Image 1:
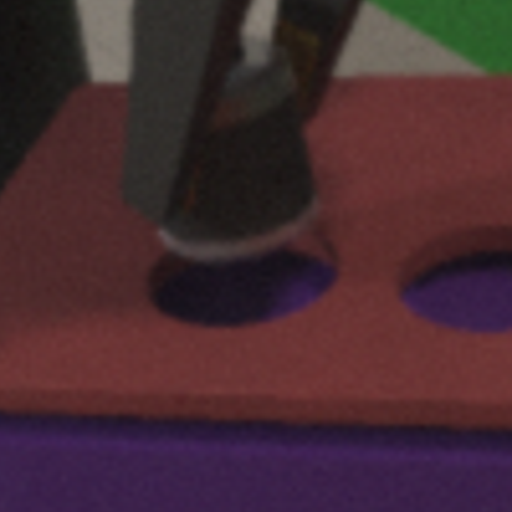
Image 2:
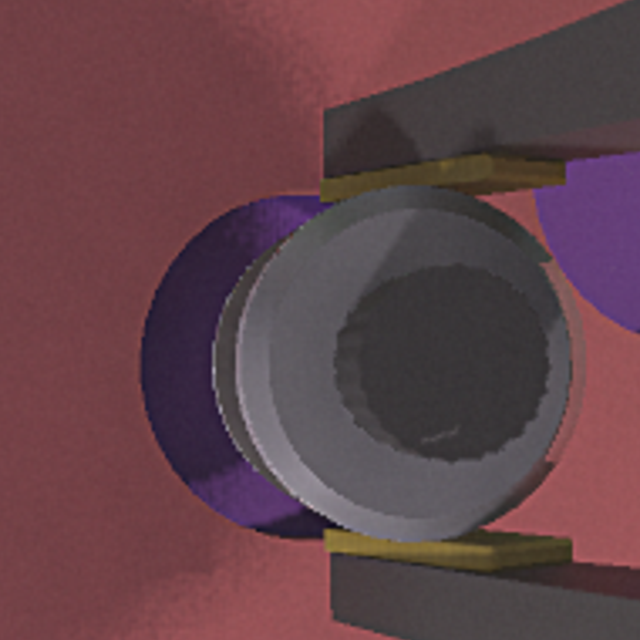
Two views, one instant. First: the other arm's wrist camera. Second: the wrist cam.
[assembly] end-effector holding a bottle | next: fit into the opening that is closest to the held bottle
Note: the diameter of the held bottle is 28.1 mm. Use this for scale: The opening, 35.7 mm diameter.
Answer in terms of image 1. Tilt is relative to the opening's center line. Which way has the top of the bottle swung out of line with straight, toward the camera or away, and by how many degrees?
Away from the camera, 3°
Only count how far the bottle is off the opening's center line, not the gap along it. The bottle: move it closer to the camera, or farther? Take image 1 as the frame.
Farther
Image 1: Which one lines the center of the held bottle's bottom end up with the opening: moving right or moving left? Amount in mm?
left, 1 mm
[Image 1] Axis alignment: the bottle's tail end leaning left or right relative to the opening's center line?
left
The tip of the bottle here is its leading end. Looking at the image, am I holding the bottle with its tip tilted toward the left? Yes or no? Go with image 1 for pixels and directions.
No
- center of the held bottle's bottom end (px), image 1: (243, 229)
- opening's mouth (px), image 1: (242, 272)
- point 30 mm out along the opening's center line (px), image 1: (219, 124)
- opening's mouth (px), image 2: (314, 365)
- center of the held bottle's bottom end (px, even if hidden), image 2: (356, 365)
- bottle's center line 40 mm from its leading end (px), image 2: (443, 363)
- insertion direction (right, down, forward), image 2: [-0.06, 0.00, 1.00]
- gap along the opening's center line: 10 mm
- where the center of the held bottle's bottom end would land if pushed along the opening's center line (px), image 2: (333, 365)
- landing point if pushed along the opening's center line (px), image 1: (250, 275)
